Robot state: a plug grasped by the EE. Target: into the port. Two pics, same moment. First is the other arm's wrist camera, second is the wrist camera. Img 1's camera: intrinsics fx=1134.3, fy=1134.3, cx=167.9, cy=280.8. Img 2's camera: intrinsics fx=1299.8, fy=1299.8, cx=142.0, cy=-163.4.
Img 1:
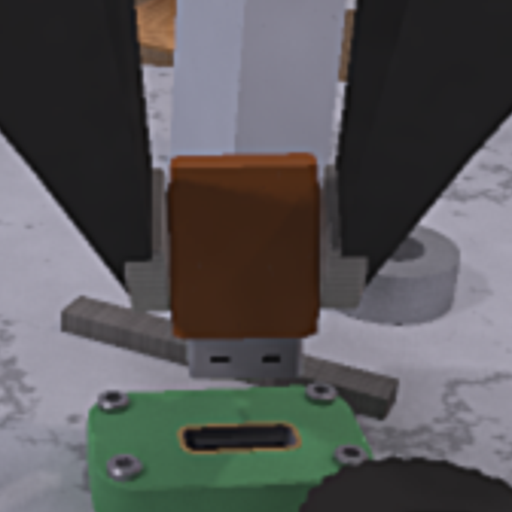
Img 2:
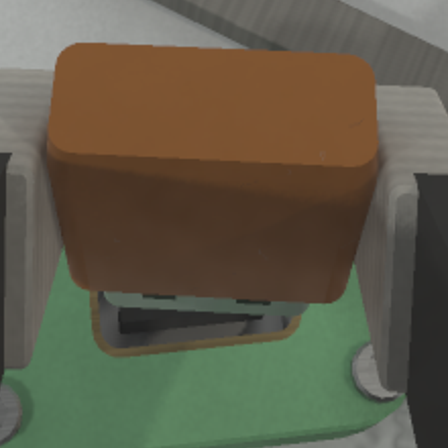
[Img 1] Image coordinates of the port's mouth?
(239, 437)

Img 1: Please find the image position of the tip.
(245, 371)

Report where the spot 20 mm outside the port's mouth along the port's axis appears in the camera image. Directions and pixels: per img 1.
(247, 349)

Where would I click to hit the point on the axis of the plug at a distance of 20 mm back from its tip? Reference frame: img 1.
(244, 272)

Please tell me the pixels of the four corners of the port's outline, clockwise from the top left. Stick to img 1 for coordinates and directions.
(180, 428), (290, 423), (299, 446), (186, 451)

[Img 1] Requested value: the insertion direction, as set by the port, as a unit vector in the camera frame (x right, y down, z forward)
[-0.04, 0.89, 0.44]

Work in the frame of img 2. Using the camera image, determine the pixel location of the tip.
(206, 277)

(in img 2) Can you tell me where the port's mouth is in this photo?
(195, 303)

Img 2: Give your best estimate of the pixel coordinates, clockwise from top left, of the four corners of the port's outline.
(96, 277), (284, 258), (296, 329), (102, 350)

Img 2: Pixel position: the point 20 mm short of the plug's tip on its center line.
(209, 203)

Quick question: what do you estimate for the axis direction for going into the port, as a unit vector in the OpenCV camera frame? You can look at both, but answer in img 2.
[-0.04, 0.50, 0.86]

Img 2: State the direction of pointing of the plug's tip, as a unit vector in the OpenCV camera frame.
[0.03, 0.61, 0.79]

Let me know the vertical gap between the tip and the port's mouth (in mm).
15.2

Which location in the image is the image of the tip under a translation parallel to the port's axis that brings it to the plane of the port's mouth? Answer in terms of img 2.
(195, 305)

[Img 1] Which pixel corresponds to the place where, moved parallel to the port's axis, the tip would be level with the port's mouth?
(239, 438)

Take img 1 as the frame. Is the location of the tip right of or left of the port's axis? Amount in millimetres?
0.0 mm

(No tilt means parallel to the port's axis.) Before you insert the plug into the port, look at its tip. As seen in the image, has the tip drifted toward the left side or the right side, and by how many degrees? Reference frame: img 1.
The right side, 5 degrees

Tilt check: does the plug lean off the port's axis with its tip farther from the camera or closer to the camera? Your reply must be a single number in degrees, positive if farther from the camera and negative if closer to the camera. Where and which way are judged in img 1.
-7

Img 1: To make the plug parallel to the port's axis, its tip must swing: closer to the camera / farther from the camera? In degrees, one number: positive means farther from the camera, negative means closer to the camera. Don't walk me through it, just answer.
7

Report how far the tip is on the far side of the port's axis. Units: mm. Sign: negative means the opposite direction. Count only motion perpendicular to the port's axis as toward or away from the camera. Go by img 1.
-0.2

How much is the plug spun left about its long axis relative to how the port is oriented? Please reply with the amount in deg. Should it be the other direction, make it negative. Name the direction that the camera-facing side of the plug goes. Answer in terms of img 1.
10

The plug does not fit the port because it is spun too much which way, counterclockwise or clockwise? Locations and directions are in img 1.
clockwise
